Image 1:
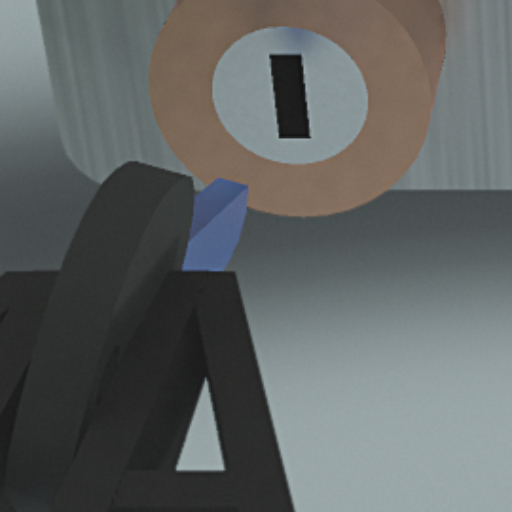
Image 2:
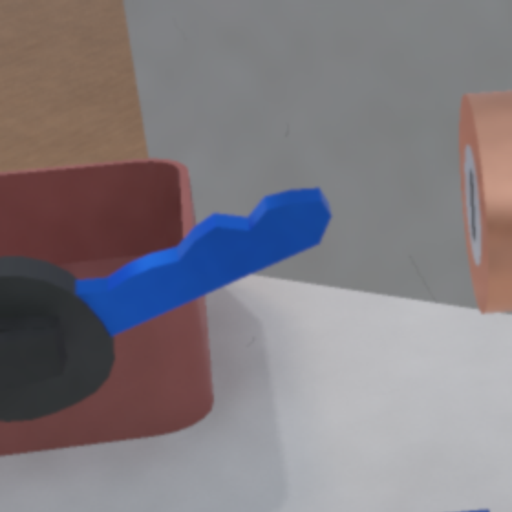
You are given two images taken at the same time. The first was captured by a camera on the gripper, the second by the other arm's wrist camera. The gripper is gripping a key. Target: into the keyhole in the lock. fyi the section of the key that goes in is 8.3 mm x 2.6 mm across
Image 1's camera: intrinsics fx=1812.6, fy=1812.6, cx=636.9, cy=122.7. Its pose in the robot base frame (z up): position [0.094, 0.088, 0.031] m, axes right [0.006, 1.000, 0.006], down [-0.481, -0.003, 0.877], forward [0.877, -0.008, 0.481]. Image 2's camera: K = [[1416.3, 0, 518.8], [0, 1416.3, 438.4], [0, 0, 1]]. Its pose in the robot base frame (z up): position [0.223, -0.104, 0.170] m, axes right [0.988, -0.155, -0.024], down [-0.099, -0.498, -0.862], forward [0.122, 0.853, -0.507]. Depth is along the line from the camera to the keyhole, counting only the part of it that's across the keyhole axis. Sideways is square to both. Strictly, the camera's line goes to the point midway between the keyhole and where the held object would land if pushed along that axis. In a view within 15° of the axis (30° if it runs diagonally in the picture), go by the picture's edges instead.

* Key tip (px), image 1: [227, 222]
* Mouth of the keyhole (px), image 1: [290, 96]
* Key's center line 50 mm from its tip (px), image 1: [67, 379]
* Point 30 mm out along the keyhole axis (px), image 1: [223, 277]
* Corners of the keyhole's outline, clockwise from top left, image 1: [269, 54], [301, 54], [310, 137], [279, 137]
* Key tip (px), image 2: [325, 201]
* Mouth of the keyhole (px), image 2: [473, 205]
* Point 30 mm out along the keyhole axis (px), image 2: [218, 225]
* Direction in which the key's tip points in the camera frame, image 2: [0.92, -0.38, -0.11]
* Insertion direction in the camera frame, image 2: [0.99, -0.10, 0.12]
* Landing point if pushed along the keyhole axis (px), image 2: [474, 190]
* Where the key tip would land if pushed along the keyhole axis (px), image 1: [265, 123]
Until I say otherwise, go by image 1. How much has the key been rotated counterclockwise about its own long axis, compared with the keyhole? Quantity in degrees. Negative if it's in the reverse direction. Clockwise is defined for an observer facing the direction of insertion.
-17
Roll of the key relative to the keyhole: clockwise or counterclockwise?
Clockwise
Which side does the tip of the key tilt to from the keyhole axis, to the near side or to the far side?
Far side
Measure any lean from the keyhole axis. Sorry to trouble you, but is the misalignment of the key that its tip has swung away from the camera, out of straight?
Yes
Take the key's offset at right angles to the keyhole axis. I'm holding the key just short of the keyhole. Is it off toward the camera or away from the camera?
It's off away from the camera.
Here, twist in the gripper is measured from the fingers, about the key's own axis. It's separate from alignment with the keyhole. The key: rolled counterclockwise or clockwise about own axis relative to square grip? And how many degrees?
Clockwise, 17°
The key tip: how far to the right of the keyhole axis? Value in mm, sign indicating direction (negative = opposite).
-1.2
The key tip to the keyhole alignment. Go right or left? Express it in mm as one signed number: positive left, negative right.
-1.2
